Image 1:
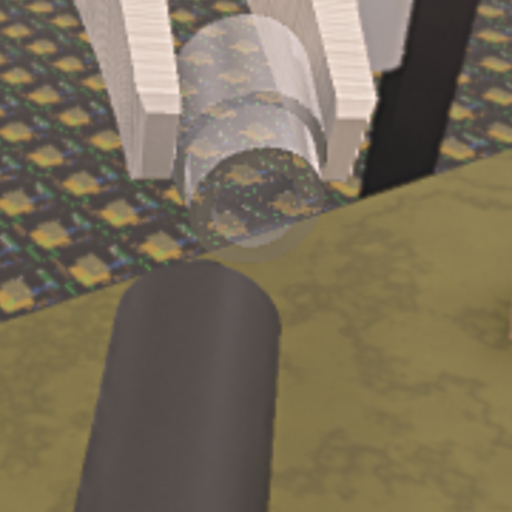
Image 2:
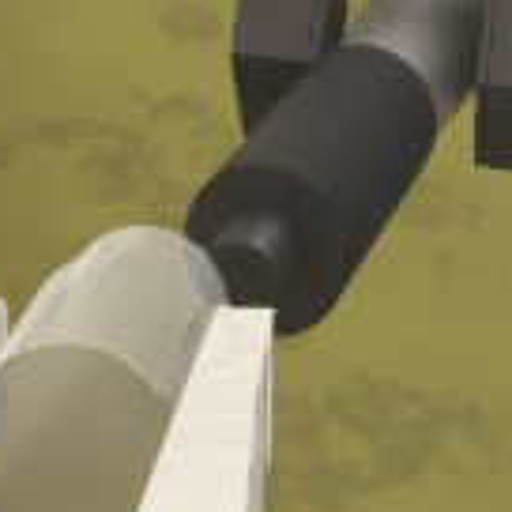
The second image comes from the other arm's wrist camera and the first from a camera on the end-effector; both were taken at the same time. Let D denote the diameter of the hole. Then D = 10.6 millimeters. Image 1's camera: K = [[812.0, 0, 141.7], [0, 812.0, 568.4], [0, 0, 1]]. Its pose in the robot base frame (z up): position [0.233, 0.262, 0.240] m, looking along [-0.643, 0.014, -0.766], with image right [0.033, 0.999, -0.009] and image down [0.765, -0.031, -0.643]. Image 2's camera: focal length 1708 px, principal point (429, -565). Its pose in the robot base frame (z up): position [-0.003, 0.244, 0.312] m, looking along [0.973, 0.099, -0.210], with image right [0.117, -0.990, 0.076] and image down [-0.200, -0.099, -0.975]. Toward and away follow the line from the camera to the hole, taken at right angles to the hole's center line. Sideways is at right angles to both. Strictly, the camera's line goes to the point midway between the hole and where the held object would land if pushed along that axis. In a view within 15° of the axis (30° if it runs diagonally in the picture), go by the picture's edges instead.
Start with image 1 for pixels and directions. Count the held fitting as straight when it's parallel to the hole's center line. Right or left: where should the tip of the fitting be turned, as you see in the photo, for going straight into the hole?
left
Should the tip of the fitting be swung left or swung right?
It should be swung left.
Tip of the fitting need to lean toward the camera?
Yes
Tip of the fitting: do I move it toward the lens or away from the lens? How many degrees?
Toward the lens, 3°
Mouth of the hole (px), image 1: (256, 209)
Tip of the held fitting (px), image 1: (203, 287)
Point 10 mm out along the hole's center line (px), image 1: (265, 267)
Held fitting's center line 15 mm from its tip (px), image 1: (189, 384)
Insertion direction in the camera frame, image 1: [-0.03, -0.88, 0.48]
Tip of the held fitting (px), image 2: (240, 281)
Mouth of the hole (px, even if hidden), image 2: (146, 309)
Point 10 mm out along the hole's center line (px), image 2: (172, 259)
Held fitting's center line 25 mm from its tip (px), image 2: (320, 177)
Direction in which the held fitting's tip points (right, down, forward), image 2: [-0.27, 0.01, -0.96]
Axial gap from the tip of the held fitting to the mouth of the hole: 0.0110 m
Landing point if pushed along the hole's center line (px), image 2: (216, 338)
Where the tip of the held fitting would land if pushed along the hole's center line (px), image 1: (196, 223)
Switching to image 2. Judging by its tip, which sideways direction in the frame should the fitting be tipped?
Right
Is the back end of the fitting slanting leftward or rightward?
It slants rightward.
